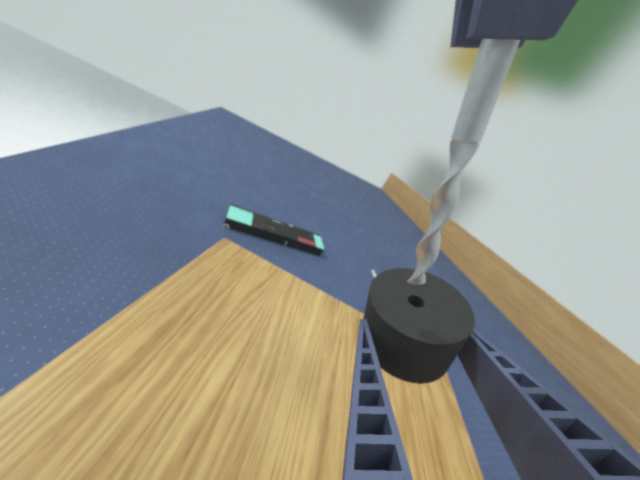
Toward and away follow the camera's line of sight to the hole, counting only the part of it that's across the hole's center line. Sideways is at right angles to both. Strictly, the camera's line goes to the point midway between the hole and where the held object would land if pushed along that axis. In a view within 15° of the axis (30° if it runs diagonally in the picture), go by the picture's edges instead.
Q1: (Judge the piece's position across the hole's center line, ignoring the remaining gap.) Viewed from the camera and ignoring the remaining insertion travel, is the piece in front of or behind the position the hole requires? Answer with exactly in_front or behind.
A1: in_front
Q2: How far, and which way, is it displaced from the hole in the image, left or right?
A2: 2.5 mm left
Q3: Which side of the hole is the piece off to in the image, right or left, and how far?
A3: Left, 2.5 mm
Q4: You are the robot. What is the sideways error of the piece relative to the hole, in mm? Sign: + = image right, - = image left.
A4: -2.5 mm
